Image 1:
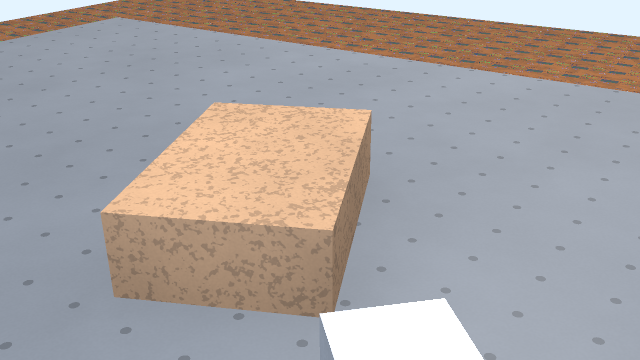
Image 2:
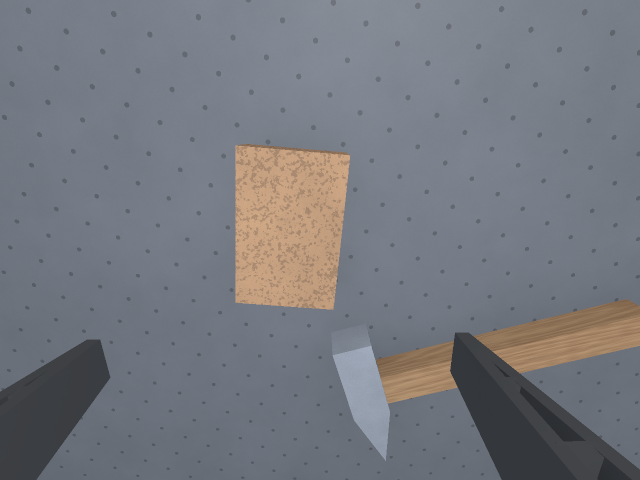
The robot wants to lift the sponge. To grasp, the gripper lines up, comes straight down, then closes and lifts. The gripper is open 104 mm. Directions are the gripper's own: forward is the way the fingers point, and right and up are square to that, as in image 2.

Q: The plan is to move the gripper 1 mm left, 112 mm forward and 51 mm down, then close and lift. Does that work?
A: No
